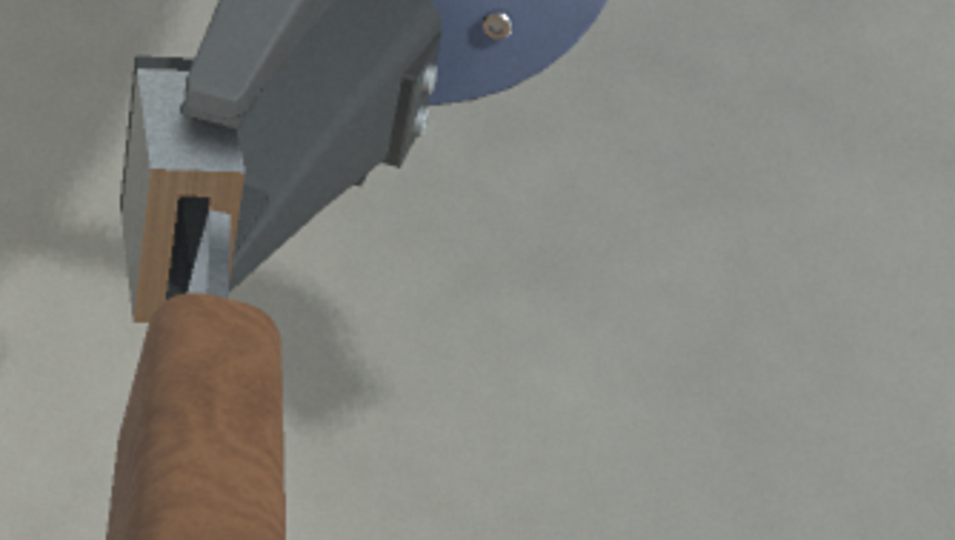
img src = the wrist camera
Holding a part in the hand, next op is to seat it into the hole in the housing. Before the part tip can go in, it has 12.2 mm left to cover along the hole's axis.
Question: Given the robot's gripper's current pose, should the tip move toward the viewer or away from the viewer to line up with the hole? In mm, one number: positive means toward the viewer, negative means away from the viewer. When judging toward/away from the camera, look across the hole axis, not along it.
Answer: -9.8

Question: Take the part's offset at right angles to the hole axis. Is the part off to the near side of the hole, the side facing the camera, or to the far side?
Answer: near

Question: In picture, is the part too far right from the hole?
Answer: Yes

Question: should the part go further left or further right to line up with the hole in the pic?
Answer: further left

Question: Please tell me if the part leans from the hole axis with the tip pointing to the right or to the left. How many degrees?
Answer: right, 5°

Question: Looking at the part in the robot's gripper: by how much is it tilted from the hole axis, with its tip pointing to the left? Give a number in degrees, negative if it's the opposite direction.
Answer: -5

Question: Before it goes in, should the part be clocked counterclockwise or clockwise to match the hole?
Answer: counterclockwise

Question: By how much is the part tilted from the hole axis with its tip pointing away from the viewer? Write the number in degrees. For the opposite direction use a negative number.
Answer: 13

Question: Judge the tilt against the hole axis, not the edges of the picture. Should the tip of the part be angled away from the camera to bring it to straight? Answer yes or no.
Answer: no

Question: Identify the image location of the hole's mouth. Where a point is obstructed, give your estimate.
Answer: [187, 249]

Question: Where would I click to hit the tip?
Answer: [206, 239]

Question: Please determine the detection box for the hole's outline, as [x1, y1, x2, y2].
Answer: [165, 195, 210, 300]

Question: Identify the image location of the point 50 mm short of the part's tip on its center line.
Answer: [195, 456]

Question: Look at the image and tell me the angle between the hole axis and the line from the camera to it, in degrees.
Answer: 36°

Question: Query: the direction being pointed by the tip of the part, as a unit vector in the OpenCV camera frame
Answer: [0.04, -0.41, 0.91]

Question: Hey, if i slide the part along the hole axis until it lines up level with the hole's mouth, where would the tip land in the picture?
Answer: [196, 179]

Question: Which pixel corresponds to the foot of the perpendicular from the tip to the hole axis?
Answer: [197, 310]

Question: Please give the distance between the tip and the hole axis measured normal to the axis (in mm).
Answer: 10.1 mm
